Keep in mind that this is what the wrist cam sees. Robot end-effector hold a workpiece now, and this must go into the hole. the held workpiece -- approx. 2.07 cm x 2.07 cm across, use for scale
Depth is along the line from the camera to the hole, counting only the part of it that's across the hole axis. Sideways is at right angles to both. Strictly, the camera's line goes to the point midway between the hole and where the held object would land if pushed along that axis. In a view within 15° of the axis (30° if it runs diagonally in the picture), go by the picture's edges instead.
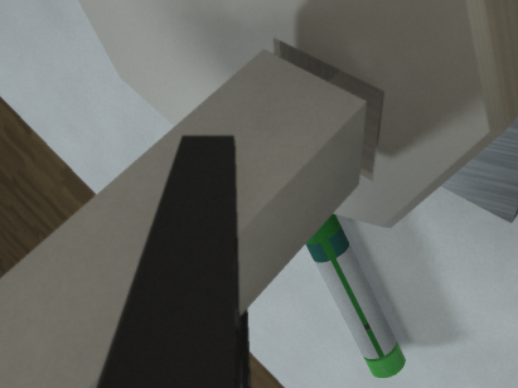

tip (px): (315, 116)
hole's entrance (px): (325, 112)
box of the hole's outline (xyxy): [277, 42, 380, 177]
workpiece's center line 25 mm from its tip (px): (222, 209)
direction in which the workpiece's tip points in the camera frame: [0.61, -0.65, 0.44]
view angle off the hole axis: 54°
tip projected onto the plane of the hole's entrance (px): (327, 105)
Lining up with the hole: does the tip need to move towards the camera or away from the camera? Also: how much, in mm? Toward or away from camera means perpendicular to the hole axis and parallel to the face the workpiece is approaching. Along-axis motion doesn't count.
1.7 mm away
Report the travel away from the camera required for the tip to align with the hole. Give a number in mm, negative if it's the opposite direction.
1.7
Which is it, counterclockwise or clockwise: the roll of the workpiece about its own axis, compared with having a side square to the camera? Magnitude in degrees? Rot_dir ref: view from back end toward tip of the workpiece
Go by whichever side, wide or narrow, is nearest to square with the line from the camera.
30° counterclockwise
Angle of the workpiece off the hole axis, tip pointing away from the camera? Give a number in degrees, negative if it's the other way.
-1
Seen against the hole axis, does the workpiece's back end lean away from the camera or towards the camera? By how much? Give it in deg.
1° away
